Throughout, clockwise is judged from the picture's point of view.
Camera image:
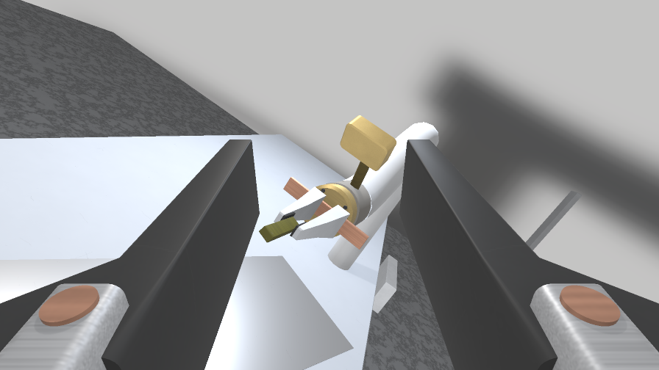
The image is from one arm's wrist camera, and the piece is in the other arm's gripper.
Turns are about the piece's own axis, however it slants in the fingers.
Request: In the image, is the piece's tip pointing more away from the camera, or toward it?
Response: toward
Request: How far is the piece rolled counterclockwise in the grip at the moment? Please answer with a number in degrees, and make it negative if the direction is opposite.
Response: -15
